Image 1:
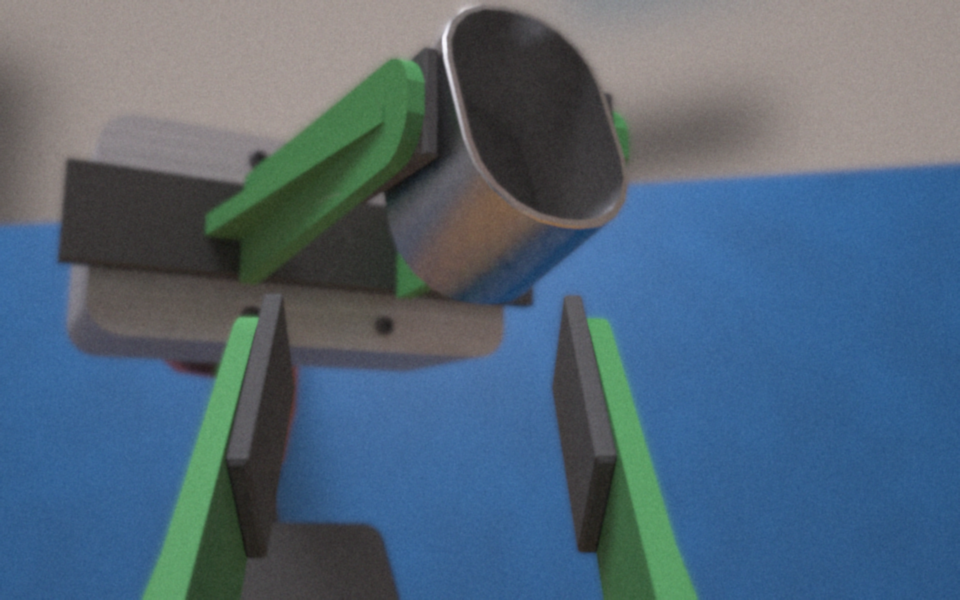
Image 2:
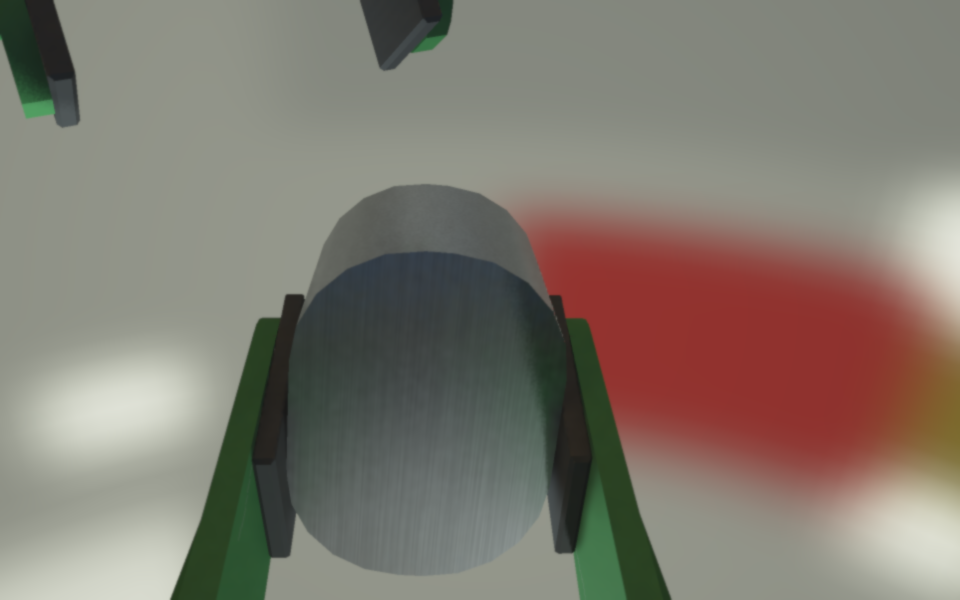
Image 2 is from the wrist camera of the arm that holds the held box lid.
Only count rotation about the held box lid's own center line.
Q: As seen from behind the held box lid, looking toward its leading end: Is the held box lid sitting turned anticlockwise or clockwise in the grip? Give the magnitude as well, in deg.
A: Clockwise, 4°
